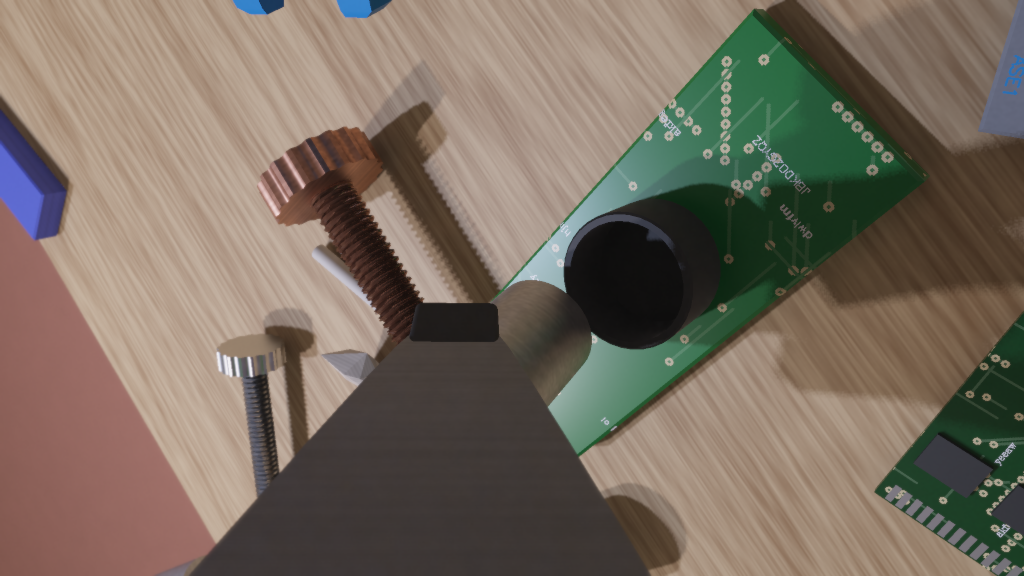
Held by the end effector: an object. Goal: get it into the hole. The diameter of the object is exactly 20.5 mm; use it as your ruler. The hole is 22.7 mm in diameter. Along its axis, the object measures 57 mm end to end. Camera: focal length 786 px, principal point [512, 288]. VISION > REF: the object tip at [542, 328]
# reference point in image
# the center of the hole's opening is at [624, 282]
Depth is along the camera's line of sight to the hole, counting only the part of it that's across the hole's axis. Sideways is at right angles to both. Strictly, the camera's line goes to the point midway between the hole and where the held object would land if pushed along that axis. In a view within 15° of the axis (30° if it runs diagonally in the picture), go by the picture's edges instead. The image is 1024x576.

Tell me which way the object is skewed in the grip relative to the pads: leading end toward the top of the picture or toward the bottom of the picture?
up
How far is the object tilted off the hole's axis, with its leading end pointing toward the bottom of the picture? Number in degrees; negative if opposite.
-10.1
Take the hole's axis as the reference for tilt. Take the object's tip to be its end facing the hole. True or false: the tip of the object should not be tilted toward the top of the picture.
True
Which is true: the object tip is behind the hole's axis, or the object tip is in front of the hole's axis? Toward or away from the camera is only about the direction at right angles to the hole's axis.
behind
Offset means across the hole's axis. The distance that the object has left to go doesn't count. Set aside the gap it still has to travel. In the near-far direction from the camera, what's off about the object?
It's too far from the camera.
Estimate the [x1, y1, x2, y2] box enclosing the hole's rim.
[570, 221, 682, 342]
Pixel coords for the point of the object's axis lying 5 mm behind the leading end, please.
[530, 341]
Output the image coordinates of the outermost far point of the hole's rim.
[579, 308]
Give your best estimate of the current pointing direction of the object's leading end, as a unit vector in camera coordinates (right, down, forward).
[0.49, -0.43, 0.76]
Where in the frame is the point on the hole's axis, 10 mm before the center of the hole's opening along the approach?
[598, 297]
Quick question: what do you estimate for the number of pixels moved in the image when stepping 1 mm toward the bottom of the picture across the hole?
5.5
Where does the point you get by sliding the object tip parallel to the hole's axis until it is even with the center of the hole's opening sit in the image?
[554, 321]
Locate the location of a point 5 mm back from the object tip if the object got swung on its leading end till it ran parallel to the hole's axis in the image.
[528, 336]
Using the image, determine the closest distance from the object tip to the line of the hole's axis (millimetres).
17.8 mm
